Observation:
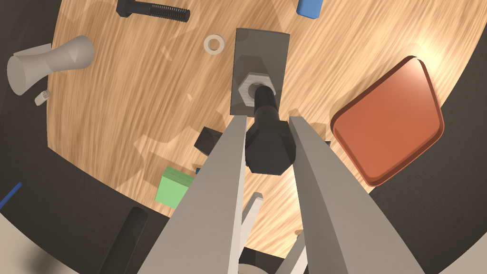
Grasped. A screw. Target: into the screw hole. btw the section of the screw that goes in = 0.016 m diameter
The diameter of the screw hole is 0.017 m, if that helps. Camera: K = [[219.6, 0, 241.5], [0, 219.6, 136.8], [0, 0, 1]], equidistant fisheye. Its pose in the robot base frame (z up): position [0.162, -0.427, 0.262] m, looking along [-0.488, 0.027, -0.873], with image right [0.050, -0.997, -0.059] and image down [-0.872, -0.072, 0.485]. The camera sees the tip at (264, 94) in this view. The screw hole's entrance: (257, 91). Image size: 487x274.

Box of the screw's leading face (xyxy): [255, 85, 272, 102]
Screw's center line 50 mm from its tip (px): (266, 118)
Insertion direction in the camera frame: [0.06, -0.48, 0.87]
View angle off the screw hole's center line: 17°
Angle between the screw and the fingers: 0°
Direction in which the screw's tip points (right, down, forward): [0.06, -0.48, 0.87]
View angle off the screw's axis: 18°
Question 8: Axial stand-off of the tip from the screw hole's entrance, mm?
Unclear from this far: about 12 to 34 mm. A closer look would settle it.
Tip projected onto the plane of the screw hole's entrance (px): (263, 87)
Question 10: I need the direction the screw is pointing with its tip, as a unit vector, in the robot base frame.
[0.00, 0.00, -1.00]
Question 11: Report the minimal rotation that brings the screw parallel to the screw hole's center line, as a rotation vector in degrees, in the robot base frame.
[0, 0, 0]
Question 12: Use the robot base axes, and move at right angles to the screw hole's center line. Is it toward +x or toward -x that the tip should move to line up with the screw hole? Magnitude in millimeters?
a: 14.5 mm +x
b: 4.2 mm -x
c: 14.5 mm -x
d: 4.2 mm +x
b
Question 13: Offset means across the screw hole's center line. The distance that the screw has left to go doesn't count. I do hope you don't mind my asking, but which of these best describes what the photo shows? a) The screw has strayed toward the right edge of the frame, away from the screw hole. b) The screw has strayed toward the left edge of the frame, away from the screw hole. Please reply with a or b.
a
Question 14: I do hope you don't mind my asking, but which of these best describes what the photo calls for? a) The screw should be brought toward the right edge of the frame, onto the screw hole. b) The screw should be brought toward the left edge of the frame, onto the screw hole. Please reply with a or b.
b
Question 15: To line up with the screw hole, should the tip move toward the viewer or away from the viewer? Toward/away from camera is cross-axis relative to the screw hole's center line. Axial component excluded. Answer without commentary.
Away
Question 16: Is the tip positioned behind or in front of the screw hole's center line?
In front
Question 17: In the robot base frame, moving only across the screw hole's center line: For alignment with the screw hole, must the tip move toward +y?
Yes
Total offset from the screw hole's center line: 6.9 mm
